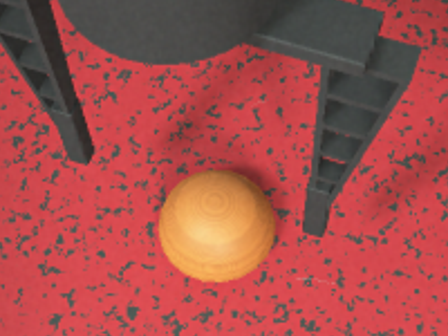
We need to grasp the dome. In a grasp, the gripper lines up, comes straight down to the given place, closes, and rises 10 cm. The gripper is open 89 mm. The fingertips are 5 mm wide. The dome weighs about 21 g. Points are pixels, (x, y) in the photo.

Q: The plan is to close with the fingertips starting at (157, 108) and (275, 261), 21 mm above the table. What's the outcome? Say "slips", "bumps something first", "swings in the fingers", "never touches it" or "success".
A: slips
